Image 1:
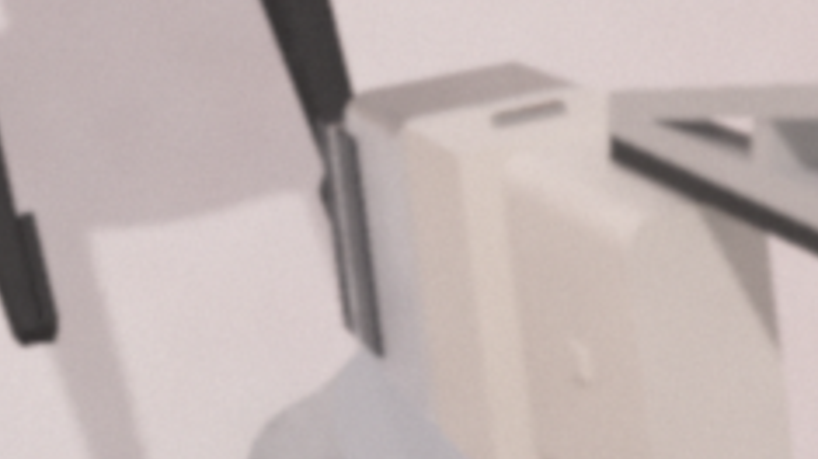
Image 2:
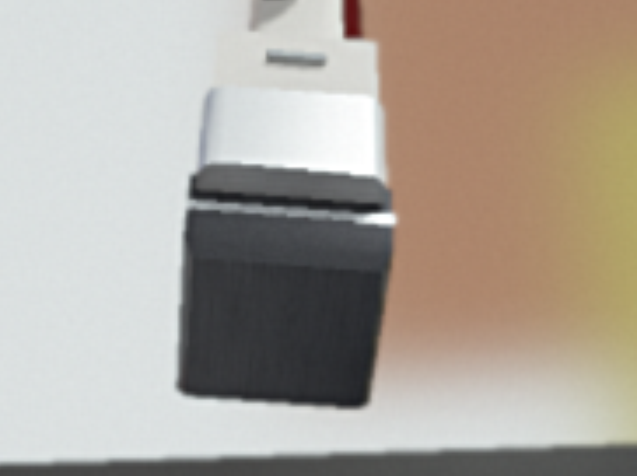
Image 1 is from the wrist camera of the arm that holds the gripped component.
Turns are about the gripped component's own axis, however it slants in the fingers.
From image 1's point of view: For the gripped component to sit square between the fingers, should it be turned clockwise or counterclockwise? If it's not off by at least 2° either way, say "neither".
clockwise

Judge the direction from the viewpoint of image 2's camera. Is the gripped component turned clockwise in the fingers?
yes

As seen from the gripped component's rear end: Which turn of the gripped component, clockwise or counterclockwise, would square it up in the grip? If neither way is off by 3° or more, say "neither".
clockwise

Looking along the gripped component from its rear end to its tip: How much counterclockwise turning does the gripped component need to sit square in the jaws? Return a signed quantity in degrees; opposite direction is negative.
-10
